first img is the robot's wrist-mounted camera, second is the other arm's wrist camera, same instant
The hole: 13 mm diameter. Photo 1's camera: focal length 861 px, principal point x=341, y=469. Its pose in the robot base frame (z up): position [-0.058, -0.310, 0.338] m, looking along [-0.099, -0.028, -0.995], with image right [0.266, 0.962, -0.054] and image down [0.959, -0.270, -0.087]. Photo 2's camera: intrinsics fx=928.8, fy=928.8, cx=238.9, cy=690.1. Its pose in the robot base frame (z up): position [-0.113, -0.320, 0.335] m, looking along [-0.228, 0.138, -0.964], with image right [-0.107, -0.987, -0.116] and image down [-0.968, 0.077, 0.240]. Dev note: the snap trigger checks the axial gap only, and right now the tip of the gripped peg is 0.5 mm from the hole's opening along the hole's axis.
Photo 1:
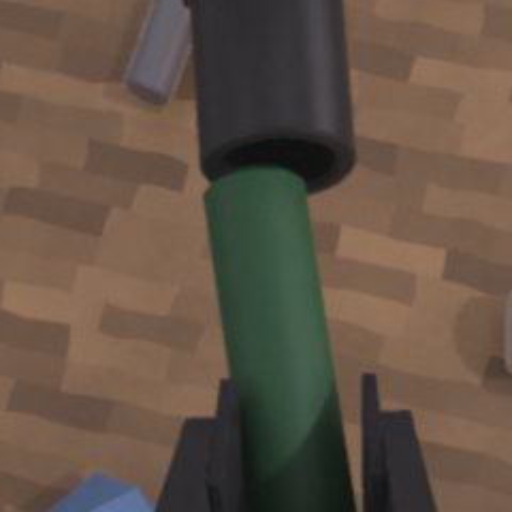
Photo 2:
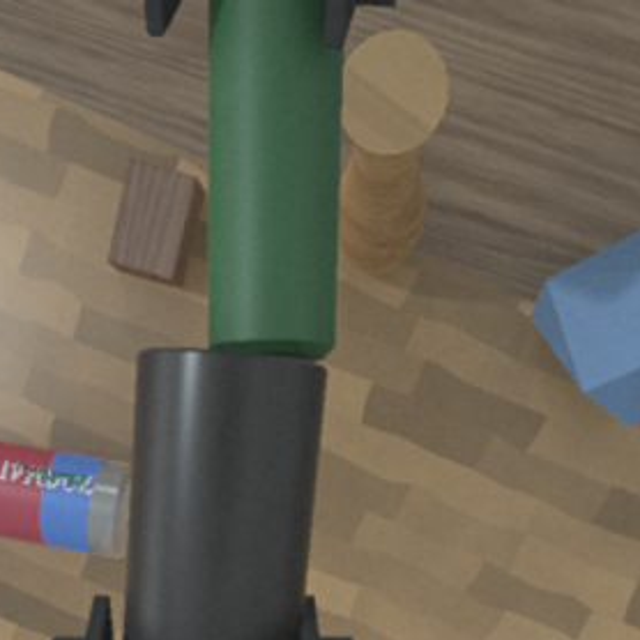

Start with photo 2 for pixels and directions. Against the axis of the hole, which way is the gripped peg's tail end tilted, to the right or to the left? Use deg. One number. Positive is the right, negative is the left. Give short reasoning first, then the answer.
Tip at x=272, y=358
20 mm back along its center line: x=275, y=125
If it were straight, that would be at x=291, y=125
The difference has a component of 16.7 px to the left
At about 11.03 px/mm, that's 16.7 / 11.03 = 1.5 mm
Its tail end leans asin(1.5 / 20) = 4° that way, so its tip points to the right
Answer: -4
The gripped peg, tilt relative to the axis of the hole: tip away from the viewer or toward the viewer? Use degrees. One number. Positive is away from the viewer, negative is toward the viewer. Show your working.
Tip at x=272, y=358
20 mm back along its center line: x=275, y=125
If it were straight, that would be at x=291, y=125
The difference has a component of 1.5 px away from the viewer
At about 3.66 px/mm, that's 1.5 / 3.66 = 0.4 mm
Its tail end leans asin(0.4 / 20) = 1° that way, so its tip points toward the viewer
Answer: -1
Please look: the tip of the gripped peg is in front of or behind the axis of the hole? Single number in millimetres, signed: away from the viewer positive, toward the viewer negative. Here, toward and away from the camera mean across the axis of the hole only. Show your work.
Photo 2: tip at x=272, y=358, hole at x=233, y=359
Photo 1: tip at x=252, y=184, hole at x=278, y=168
Let g be the gap along the axis, d the offset away from photo 2's camera, and s the offset to the right in photo 2
s ≈ 3.7 mm
In photo 2 it looks 0.4 mm out along the axis: 1.0 g - 0.08 d = 0.4
In photo 1 it looks 1.7 mm out along the axis: 0.9 g + 0.42 d + 0.09 s = 1.7
Solving: g = 0.6 mm, d = 2.0 mm
Answer: 2.0
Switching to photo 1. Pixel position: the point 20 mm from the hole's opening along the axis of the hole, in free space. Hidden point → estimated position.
x=291, y=338
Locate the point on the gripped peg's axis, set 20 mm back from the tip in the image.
x=278, y=349
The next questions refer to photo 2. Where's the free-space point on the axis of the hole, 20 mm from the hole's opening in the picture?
x=250, y=120
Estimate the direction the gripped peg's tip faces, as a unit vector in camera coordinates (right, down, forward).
[-0.01, 0.97, 0.24]
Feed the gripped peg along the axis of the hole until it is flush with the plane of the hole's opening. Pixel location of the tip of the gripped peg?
x=271, y=364
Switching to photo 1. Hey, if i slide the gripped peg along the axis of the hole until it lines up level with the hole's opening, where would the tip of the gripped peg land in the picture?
x=252, y=180
